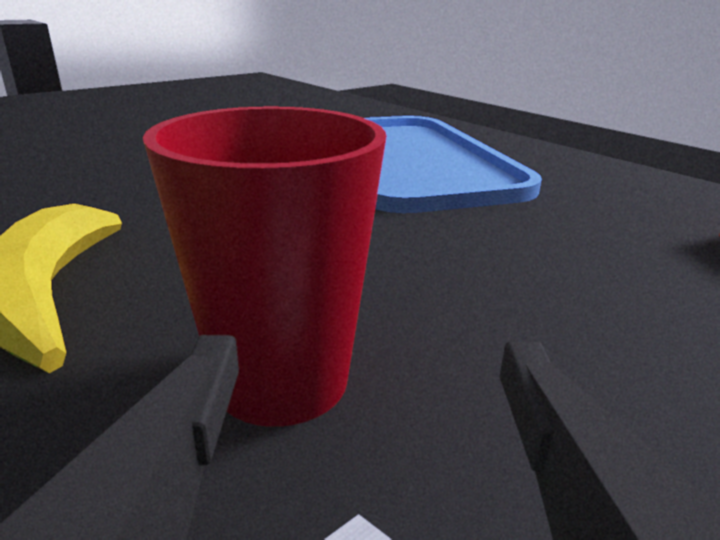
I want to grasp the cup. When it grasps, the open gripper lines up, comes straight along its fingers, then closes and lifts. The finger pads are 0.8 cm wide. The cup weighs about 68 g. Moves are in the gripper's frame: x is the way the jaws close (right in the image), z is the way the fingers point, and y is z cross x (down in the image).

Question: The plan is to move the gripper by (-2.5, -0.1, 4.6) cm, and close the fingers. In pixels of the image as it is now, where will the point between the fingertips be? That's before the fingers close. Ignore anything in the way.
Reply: (286, 262)

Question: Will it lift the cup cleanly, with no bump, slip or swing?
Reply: No.

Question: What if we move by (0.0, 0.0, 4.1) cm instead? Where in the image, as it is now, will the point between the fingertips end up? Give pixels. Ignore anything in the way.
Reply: (367, 275)

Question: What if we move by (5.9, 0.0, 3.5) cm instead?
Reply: (567, 288)

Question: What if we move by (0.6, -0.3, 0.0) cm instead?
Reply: (394, 346)
